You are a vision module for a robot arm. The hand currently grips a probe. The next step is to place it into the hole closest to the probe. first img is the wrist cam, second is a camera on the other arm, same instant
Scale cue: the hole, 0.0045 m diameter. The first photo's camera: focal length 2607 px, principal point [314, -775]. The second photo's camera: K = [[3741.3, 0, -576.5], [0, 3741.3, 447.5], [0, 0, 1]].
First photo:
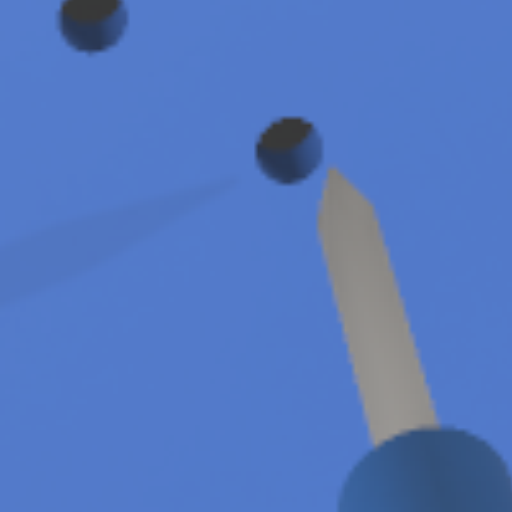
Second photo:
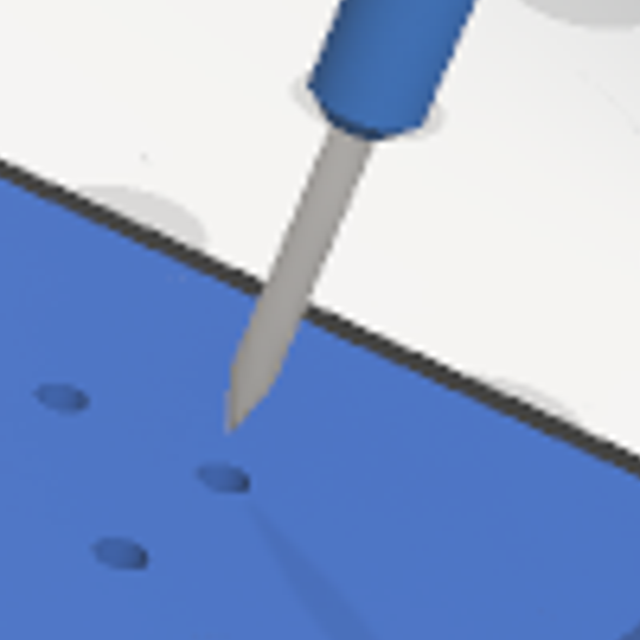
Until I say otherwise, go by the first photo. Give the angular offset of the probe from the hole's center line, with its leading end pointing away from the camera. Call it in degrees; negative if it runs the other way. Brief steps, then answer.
Leading end at [332, 170]
30 mm back along its center line: [420, 488]
If it were straight, that would be at [407, 418]
The difference has a component of 73.2 px away from the camera
At about 17.85 px/mm, that's 73.2 / 17.85 = 4.1 mm
Its rear end leans asin(4.1 / 30) = 8° that way, so its leading end points towards the camera
Final answer: -8
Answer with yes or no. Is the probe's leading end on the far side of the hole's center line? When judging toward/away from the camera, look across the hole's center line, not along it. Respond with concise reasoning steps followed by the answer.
The first photo: leading end at [332, 170], hole at [289, 150]
The second photo: leading end at [229, 431], hole at [223, 478]
Let g be the gap along the axis, d the offset away from the first photo's camera, and s the offset to the right in the first photo
s ≈ 2.3 mm
In the first photo it looks 1.9 mm out along the axis: 0.42 g + 0.91 d - 0.01 s = 1.9
In the second photo it looks 3.9 mm out along the axis: 0.85 g + 0.26 d + 0.47 s = 3.9
Solving: g = 3.1 mm, d = 0.7 mm
Final answer: Yes
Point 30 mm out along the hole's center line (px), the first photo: [353, 390]
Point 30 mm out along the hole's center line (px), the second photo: [304, 161]
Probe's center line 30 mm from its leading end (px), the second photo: [359, 116]
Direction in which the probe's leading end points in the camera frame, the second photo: [-0.22, 0.82, 0.53]
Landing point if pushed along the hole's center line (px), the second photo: [221, 462]
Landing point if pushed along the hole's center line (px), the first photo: [326, 149]
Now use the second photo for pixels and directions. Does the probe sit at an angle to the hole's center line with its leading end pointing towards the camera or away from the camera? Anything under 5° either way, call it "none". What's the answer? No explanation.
none
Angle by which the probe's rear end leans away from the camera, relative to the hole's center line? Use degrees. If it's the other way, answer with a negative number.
+3
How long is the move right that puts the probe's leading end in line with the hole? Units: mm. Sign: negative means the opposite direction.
+0.5
